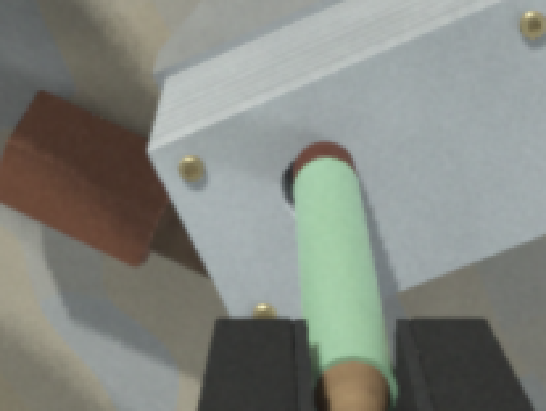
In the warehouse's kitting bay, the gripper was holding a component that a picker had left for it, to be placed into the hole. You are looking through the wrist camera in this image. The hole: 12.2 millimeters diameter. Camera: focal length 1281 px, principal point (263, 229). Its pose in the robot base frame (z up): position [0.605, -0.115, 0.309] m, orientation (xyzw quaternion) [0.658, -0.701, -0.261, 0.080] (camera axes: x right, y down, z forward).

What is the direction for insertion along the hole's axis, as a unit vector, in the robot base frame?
[-0.08, 0.24, -0.97]
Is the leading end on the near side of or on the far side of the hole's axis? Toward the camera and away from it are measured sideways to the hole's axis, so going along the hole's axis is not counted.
near side
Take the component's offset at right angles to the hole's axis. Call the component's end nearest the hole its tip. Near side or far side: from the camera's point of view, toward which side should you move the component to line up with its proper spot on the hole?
Far side
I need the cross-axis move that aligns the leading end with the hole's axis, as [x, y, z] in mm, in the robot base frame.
[-3.9, 1.1, 0.6]
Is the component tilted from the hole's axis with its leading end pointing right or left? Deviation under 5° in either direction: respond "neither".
neither
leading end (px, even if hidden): (324, 168)
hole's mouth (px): (319, 188)
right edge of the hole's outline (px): (355, 183)
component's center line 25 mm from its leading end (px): (331, 228)
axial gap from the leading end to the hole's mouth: 1.4 mm
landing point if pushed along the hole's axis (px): (323, 165)
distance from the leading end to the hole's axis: 4.1 mm
